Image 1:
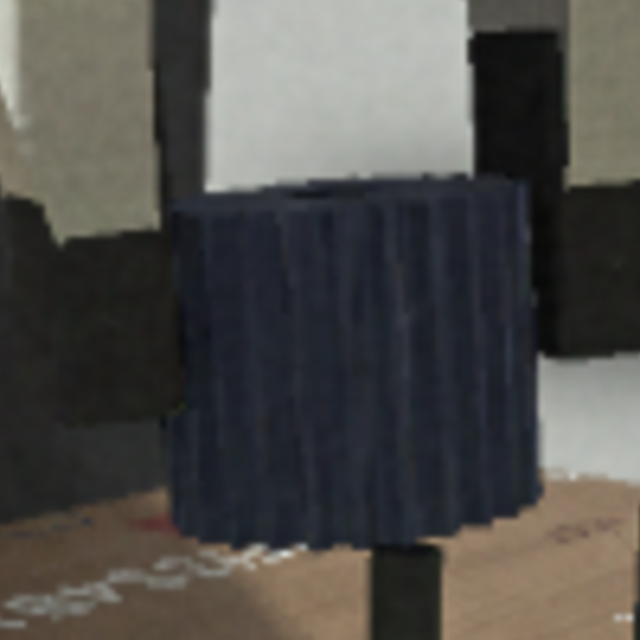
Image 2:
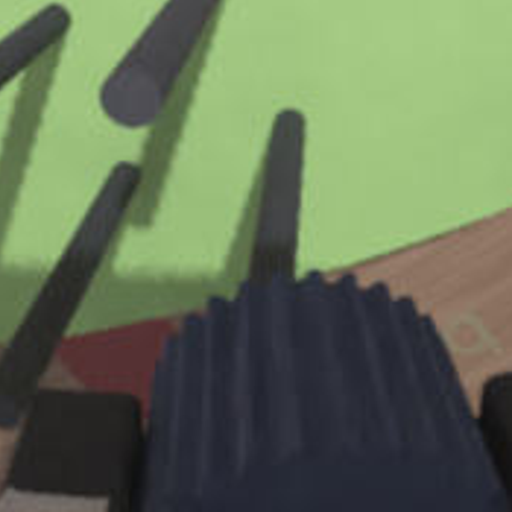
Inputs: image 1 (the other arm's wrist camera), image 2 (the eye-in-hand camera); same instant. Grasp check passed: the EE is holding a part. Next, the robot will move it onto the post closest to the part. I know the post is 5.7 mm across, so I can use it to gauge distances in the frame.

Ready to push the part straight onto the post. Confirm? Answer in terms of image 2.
No. Swing the part's back end 6° left, pivoting on its leading end. Move the part 4 mm left and 1 mm away from the camera. Then slide it straight on.
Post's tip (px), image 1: (406, 548)
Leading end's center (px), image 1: (356, 503)
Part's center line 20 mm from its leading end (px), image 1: (337, 239)
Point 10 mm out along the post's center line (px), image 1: (411, 419)
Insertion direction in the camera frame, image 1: [-0.06, 0.96, 0.28]
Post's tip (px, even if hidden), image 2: (259, 364)
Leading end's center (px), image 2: (302, 386)
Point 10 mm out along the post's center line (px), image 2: (250, 428)
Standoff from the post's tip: 4 mm
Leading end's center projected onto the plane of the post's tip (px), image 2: (303, 363)
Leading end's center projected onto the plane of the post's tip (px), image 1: (354, 551)
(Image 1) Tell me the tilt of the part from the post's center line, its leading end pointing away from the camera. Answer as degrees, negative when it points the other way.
+2
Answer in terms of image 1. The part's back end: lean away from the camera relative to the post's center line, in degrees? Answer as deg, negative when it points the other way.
-2
